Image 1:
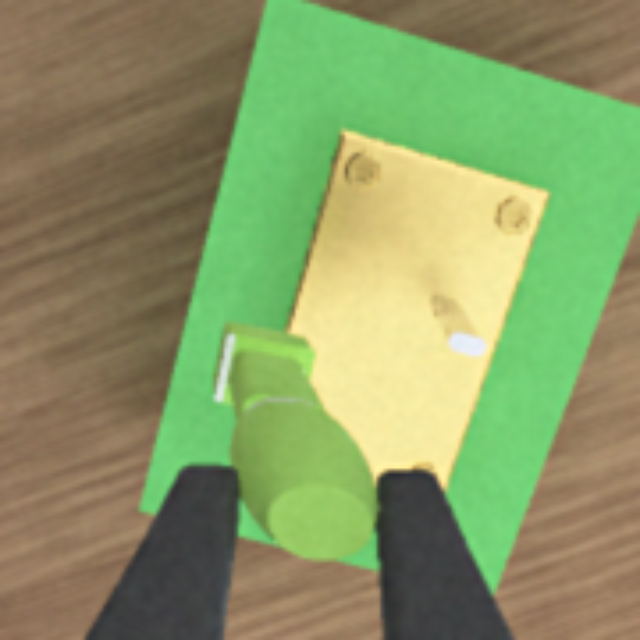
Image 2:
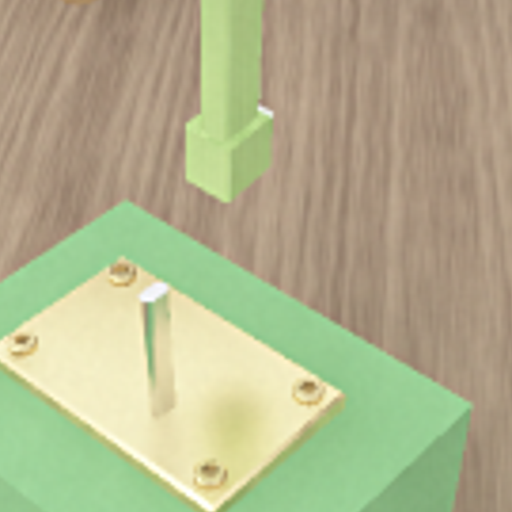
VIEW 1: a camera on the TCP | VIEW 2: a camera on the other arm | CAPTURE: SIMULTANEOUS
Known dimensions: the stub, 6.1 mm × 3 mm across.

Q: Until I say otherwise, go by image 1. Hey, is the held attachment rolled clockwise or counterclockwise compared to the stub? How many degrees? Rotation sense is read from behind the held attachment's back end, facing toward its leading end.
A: 3.3° counterclockwise
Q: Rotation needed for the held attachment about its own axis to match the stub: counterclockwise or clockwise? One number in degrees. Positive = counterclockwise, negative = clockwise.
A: -3.3
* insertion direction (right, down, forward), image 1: [-0.03, -0.39, 0.92]
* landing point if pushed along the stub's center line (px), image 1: (260, 356)
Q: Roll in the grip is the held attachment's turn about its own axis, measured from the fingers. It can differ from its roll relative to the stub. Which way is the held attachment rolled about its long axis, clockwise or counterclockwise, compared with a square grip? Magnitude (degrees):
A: 11.3° clockwise
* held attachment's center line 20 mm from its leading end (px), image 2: (230, 89)
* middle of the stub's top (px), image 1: (467, 344)
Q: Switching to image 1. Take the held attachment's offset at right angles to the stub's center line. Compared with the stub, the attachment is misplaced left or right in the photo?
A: Left
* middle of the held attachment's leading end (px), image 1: (260, 360)
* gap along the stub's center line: 2.5 mm
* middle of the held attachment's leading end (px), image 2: (228, 173)
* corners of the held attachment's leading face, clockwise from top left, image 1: (224, 319), (308, 337), (294, 400), (212, 384)
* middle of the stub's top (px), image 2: (153, 292)
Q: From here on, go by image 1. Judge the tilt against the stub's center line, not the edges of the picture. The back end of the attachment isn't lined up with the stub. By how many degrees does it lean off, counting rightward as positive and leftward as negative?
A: +4.7°
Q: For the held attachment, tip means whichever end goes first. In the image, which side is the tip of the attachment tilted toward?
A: Left
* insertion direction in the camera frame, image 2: [0.01, 0.66, 0.76]
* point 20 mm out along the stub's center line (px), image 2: (146, 201)
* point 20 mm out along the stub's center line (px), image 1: (486, 377)
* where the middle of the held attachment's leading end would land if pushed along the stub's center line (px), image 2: (228, 183)
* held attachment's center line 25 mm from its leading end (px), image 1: (271, 392)
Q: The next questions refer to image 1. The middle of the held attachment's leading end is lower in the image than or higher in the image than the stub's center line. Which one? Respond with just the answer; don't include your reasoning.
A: lower
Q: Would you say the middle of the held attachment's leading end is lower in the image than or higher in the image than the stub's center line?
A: lower
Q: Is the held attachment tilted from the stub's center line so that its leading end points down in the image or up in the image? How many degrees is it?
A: 4.4° down
